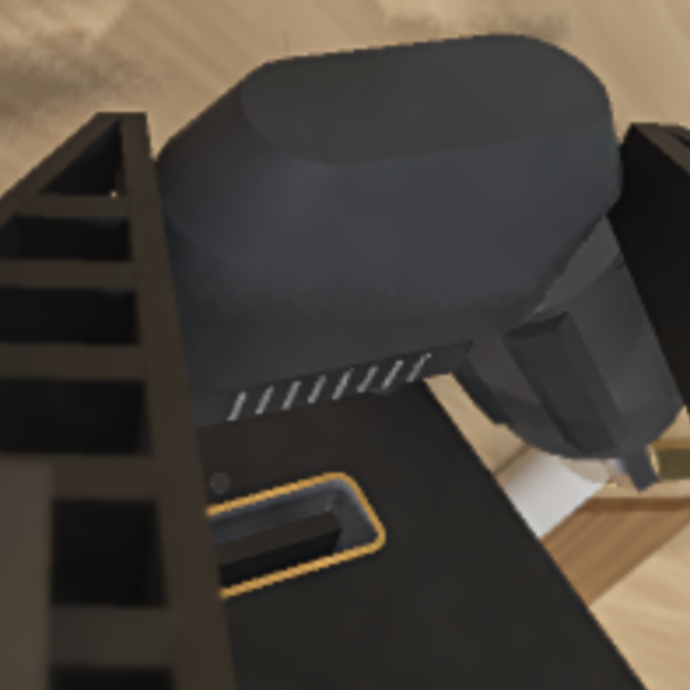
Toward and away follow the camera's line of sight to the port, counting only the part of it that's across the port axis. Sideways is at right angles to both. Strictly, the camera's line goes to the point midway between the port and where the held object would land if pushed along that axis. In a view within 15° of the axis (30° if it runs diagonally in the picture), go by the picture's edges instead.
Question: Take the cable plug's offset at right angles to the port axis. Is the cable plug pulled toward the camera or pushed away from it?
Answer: pulled

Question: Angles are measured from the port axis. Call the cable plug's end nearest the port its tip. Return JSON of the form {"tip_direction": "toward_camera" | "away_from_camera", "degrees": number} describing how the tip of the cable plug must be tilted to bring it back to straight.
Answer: {"tip_direction": "toward_camera", "degrees": 3}

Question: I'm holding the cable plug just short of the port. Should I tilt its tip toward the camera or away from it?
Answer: Toward the camera.

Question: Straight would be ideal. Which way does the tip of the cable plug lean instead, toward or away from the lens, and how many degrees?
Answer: Away from the lens, 3°

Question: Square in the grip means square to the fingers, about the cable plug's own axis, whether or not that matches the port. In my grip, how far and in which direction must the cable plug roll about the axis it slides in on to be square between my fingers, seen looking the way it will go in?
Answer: 17° clockwise

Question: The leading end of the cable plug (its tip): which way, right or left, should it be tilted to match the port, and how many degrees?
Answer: Right, 6°

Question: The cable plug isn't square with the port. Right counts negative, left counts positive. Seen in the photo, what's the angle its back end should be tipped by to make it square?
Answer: 6°

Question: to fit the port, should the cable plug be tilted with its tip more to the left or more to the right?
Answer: right
